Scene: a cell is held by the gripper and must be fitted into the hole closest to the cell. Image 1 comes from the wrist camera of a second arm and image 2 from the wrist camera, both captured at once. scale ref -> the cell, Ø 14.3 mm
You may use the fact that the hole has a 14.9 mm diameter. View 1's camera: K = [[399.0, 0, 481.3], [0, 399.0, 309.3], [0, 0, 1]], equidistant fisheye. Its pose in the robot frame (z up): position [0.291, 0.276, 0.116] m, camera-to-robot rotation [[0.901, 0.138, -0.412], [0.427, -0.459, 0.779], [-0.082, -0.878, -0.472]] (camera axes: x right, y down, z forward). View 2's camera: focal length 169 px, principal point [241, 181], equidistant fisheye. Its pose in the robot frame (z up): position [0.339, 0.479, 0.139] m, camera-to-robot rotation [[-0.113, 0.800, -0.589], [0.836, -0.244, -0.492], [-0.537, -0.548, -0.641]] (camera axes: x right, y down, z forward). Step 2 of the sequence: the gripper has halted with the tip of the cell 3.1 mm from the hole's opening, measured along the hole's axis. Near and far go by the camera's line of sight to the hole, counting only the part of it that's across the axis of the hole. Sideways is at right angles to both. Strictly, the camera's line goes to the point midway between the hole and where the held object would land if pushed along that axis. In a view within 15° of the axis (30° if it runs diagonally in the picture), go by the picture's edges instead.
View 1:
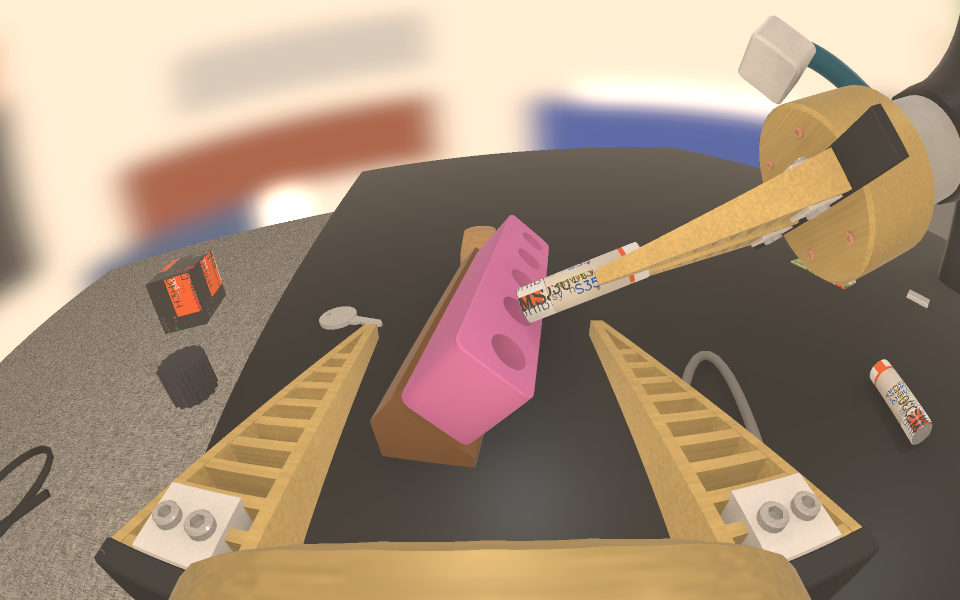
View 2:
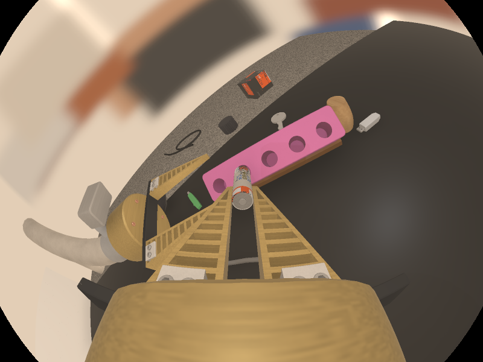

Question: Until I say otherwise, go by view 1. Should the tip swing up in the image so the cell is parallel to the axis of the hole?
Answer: no
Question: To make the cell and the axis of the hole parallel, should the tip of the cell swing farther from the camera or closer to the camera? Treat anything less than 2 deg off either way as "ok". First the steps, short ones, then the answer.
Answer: If it were straight, the cell would be seen about 66° from end-on
It's seen about 81° from end-on
Its rear end leans 81 - 66 = 15° farther from the camera, so its tip points closer to the camera
Answer: farther
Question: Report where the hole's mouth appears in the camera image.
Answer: [518, 311]
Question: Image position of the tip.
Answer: [523, 306]
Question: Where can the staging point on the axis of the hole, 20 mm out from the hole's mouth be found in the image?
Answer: [552, 277]
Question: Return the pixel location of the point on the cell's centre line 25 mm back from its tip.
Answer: [583, 282]
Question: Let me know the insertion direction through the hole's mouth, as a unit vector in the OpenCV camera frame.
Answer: [-0.61, 0.63, 0.48]
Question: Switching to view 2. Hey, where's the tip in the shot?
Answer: [242, 173]
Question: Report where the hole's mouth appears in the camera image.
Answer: [243, 172]
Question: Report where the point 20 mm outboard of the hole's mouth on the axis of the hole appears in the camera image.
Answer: [235, 173]
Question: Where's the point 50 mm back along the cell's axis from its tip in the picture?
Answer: [242, 201]
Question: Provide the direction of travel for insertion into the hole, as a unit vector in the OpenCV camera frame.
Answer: [0.32, -0.08, 0.94]
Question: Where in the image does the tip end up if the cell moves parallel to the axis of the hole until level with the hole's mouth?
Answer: [243, 172]
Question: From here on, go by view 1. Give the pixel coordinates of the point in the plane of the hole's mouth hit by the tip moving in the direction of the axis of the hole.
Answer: [517, 311]
